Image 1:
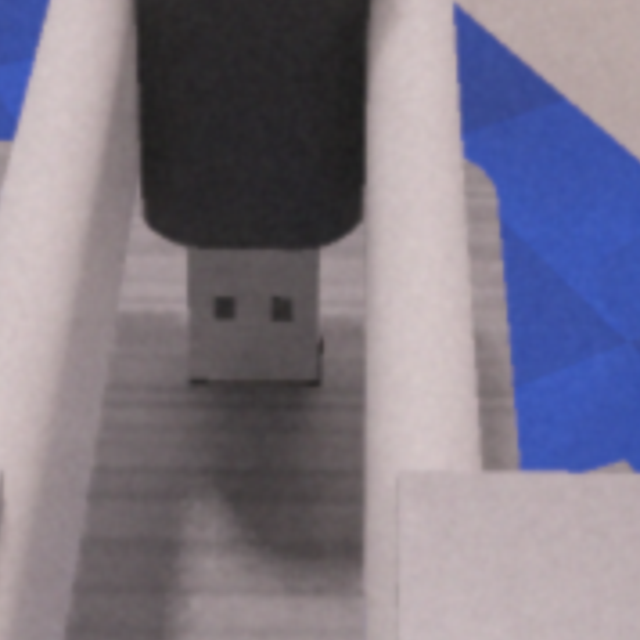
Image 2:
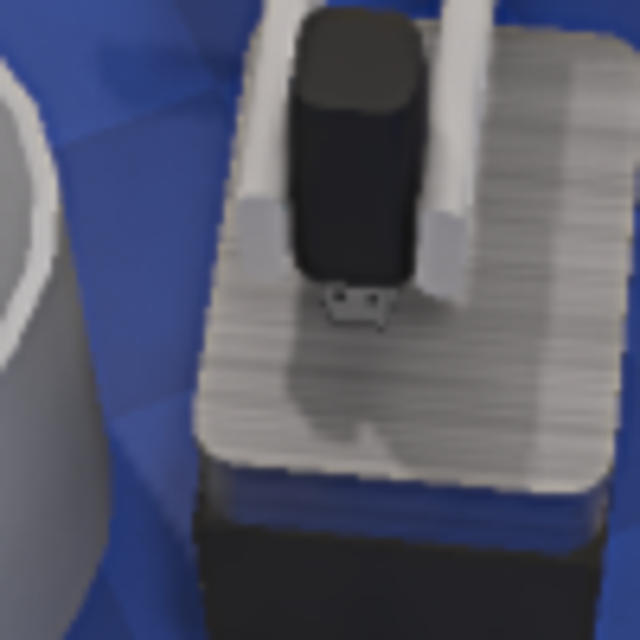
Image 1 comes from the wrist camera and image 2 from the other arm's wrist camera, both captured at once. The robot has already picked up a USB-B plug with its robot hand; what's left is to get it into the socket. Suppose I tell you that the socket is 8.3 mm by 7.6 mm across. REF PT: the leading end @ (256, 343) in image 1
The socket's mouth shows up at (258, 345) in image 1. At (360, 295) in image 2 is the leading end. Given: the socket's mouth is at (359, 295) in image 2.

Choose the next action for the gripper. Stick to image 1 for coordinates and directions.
It's lined up and straight, so slide it straight in.
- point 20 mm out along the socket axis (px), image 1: (257, 78)
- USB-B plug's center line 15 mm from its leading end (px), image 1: (255, 146)
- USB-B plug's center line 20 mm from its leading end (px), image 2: (358, 194)
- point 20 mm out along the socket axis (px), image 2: (357, 195)
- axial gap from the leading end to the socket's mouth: 0.2 mm
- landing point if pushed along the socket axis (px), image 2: (360, 295)
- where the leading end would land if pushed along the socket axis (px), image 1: (256, 345)

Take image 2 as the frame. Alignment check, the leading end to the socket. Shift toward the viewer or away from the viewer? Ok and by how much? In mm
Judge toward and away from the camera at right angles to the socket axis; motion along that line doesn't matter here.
0.0 mm
